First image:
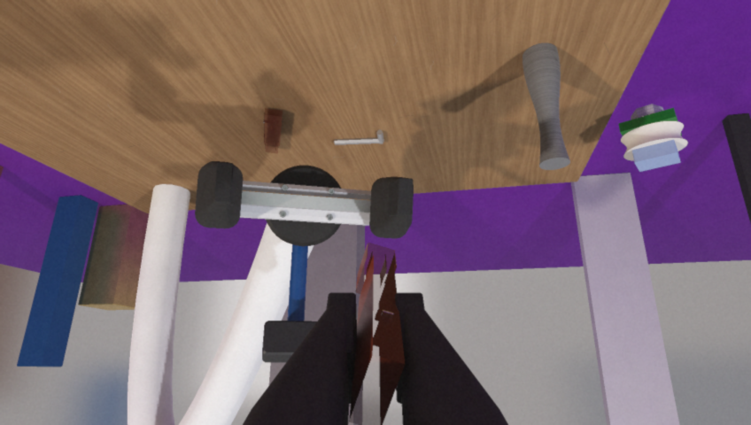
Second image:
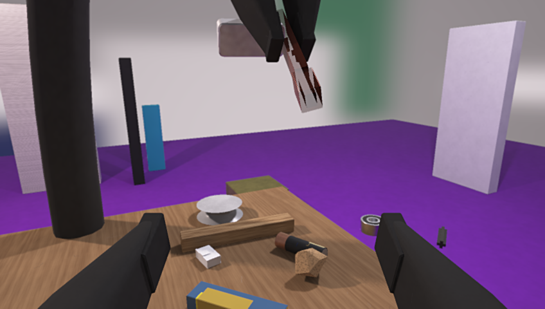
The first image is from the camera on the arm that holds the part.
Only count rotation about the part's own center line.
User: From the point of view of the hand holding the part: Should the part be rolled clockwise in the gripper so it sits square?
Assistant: no
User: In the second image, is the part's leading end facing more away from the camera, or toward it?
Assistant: toward
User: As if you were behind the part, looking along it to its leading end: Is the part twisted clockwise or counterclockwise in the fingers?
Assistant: clockwise
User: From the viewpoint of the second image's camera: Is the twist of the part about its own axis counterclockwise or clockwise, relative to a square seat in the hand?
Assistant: counterclockwise
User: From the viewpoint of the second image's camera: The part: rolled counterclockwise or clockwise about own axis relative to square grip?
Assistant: counterclockwise
